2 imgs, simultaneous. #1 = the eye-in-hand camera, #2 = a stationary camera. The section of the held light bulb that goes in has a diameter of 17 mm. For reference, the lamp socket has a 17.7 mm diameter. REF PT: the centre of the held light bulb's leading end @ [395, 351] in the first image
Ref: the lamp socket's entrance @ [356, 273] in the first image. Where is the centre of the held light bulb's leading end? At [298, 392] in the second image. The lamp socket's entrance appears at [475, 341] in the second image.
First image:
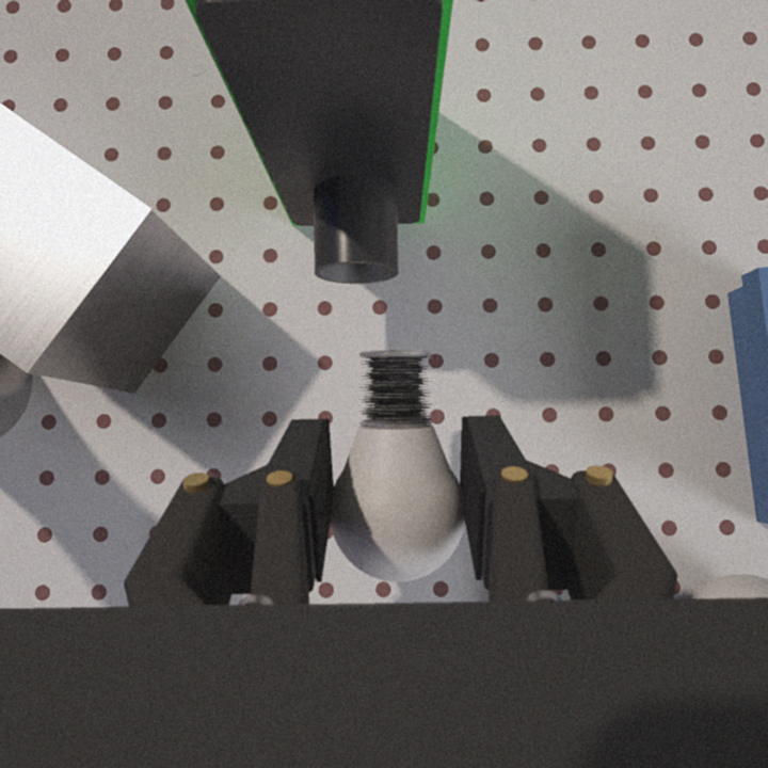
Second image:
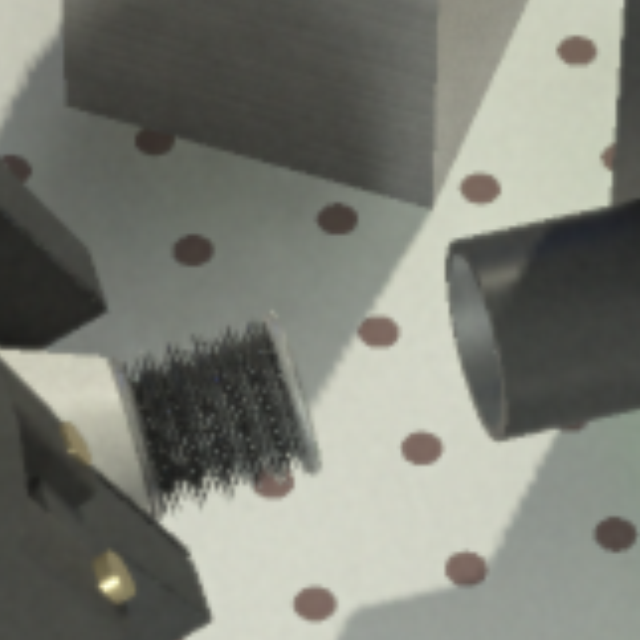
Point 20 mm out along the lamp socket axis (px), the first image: [357, 354]
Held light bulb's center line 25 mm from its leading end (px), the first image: [396, 461]
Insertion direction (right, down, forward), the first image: [-0.02, -1.00, 0.09]
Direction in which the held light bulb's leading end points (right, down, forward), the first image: [-0.01, -1.00, -0.02]
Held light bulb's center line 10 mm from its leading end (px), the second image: [198, 421]
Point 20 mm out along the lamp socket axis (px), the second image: [282, 384]
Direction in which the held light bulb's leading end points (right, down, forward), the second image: [0.95, -0.28, 0.13]
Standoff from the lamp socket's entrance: 21 mm
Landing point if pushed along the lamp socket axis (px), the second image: [505, 345]
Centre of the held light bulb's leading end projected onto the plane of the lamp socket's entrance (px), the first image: [393, 260]
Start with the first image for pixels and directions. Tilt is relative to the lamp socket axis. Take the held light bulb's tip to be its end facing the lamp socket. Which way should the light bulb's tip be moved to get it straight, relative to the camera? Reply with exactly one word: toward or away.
away
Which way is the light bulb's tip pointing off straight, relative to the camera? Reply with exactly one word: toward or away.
toward
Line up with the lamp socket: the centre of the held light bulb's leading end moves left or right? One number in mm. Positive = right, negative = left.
-9
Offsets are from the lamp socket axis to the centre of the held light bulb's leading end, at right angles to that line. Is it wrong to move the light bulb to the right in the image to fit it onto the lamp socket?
Yes
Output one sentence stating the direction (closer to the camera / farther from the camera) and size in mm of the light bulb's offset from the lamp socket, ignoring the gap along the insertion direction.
The light bulb is 11 mm closer to the camera.
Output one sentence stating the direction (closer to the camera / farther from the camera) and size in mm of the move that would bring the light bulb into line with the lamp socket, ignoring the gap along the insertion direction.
Move it 11 mm farther from the camera.
